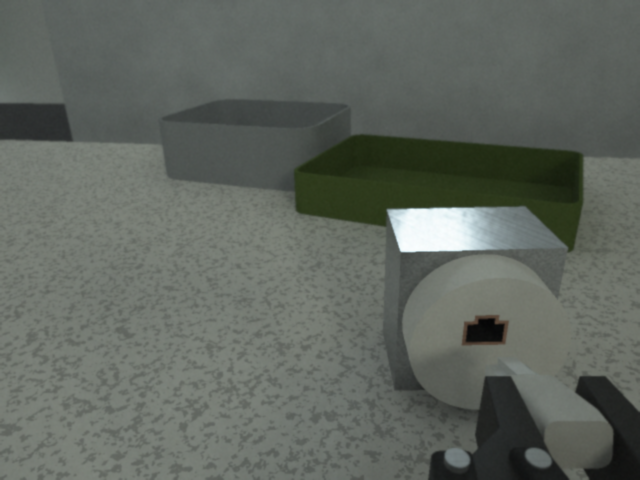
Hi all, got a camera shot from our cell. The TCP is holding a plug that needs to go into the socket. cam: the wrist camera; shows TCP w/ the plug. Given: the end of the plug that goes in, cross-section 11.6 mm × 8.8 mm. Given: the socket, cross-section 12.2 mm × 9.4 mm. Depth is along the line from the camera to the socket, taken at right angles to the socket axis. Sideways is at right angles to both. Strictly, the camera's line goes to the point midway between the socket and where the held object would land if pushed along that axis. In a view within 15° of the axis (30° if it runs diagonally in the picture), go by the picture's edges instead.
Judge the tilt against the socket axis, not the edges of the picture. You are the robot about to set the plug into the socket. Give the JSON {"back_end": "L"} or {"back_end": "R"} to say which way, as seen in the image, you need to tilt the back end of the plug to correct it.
{"back_end": "L"}

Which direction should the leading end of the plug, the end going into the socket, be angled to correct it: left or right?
right

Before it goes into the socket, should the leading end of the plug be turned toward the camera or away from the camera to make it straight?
toward

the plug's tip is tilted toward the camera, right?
no

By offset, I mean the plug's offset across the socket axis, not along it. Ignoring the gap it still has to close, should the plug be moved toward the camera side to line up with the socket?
No

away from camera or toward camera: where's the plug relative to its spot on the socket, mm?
toward camera, 0.6 mm
